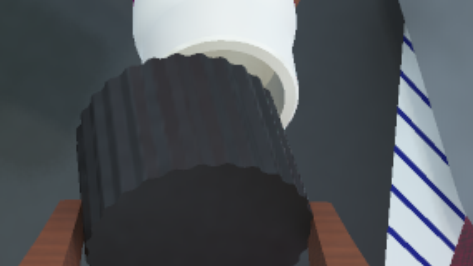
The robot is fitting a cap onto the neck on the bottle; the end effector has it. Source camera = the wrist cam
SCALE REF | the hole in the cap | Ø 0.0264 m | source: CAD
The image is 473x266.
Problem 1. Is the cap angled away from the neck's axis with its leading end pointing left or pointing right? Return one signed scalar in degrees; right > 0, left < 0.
-7

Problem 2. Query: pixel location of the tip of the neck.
(220, 103)

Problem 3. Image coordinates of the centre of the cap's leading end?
(178, 135)

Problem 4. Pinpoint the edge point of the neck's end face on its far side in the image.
(221, 157)

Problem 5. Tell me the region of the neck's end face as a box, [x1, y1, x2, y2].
[144, 40, 295, 156]

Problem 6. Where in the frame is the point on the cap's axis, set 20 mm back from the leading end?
(200, 239)

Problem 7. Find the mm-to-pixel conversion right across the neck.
6.4

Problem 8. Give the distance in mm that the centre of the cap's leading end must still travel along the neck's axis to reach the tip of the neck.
7.8 mm

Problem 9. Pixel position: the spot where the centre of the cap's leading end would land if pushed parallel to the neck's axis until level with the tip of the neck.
(177, 101)
